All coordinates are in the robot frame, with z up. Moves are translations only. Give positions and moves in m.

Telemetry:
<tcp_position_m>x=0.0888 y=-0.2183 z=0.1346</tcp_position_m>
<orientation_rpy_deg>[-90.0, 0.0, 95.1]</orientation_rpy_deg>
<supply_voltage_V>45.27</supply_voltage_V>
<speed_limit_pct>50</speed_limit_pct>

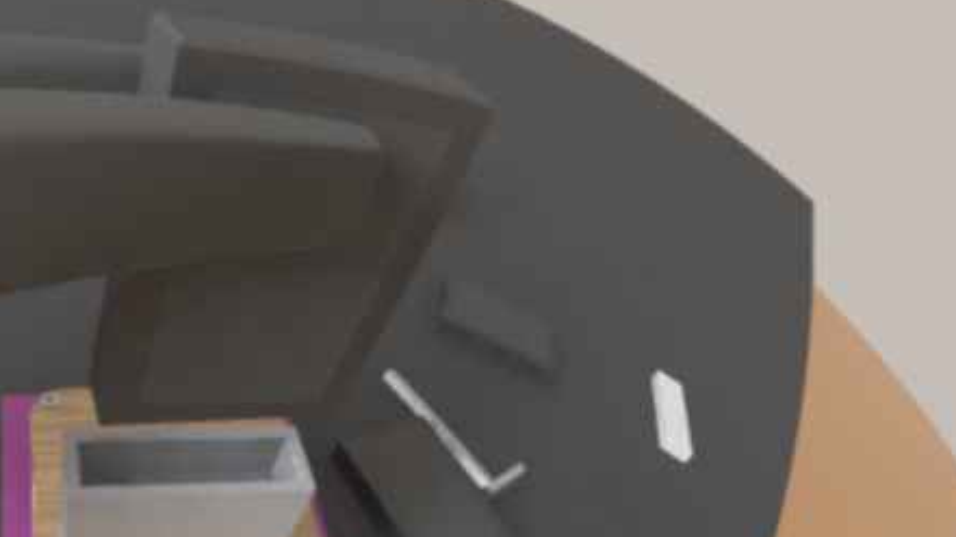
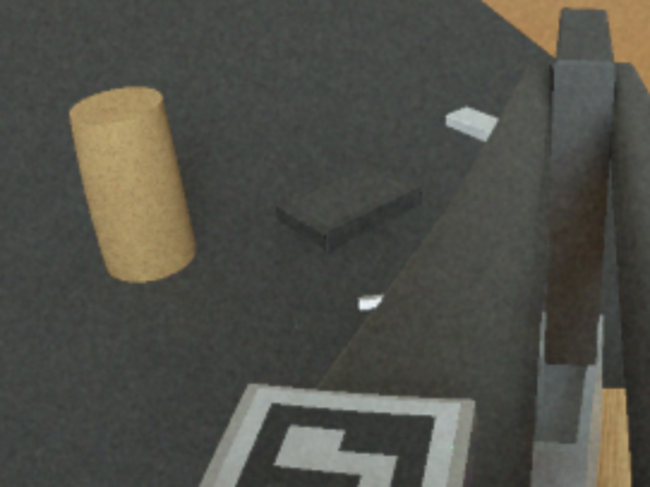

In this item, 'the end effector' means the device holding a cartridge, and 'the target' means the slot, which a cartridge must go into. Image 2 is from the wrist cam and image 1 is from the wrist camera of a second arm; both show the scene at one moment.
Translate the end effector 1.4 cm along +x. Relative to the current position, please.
x=0.0140 y=0.0000 z=0.0000
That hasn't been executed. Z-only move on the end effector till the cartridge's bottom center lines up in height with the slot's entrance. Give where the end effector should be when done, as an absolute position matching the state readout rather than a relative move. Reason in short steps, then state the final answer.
Now at x=0.0888 y=-0.2183 z=0.1346
Move by x=0.0000 y=0.0000 z=-0.0182
x: 0.0888 + 0.0000 = 0.0888
y: -0.2183 + 0.0000 = -0.2183
z: 0.1346 - 0.0182 = 0.1164
So: x=0.0888 y=-0.2183 z=0.1164
